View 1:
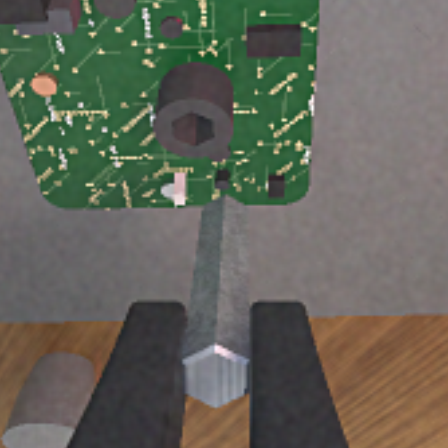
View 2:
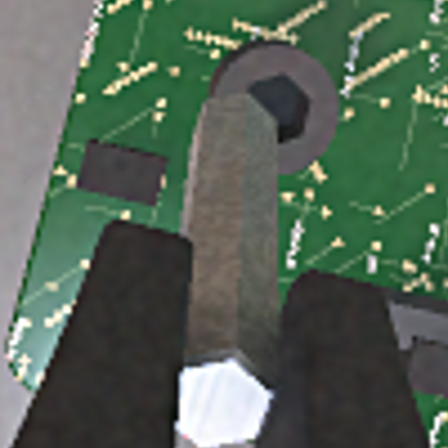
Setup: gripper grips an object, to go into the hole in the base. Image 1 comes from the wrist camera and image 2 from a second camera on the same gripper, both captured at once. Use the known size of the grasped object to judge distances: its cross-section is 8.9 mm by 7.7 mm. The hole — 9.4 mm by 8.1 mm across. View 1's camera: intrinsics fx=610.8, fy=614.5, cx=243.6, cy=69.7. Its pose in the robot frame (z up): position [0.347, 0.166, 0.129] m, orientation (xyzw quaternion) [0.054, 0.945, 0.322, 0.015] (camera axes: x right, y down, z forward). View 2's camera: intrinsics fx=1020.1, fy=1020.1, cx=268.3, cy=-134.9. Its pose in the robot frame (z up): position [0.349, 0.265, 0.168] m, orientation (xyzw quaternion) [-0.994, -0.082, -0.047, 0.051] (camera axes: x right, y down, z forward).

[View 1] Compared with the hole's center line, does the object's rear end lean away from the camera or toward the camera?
toward
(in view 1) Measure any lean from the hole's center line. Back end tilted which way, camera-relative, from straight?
Toward the camera.
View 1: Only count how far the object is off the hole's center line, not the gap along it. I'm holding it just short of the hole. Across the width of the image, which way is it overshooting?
To the right.
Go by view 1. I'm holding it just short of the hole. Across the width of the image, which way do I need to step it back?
To the left.
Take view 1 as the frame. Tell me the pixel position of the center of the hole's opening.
[193, 129]
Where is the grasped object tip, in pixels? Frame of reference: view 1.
[225, 216]
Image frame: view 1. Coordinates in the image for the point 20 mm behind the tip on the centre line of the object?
[221, 288]
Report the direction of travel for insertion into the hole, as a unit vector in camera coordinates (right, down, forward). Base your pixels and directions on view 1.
[-0.01, -0.61, 0.79]
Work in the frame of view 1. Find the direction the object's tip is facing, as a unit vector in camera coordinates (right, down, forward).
[0.00, -0.27, 0.96]
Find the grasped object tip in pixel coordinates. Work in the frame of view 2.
[234, 126]
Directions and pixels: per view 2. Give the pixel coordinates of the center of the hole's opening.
[275, 110]
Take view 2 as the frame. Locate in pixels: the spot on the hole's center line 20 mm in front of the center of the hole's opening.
[296, 137]
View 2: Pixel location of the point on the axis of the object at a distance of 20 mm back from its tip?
[226, 248]
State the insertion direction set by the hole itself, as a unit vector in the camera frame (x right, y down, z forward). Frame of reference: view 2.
[-0.10, 0.09, 0.99]
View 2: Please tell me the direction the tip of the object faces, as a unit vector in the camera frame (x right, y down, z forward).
[0.00, -0.27, 0.96]
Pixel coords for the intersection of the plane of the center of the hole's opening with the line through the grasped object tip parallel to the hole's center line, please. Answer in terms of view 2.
[222, 98]
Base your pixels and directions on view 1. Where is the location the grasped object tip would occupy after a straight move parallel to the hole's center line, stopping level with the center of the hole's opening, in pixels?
[227, 128]
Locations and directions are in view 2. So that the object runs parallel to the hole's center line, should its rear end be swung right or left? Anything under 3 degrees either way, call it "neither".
right
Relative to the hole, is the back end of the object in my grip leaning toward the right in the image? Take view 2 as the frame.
No
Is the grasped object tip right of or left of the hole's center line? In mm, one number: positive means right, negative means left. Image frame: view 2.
-7
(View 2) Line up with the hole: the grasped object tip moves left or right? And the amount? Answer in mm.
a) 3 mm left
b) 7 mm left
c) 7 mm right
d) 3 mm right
c
